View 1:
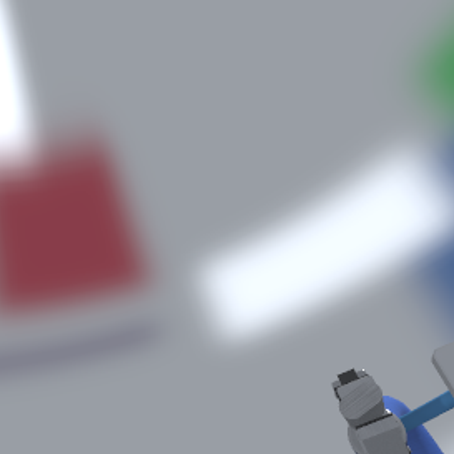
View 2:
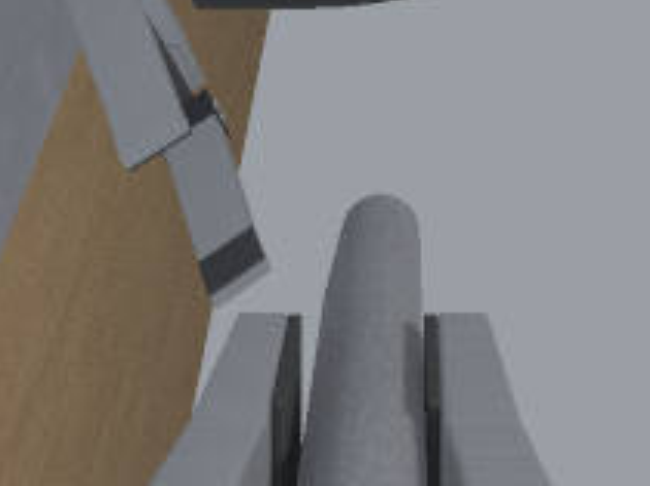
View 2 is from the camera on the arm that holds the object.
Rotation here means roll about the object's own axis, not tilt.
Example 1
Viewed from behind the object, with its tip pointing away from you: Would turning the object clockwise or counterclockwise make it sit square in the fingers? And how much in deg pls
15 degrees counterclockwise
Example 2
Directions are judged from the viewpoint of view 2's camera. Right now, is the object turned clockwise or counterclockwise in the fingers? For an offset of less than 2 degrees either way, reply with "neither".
clockwise
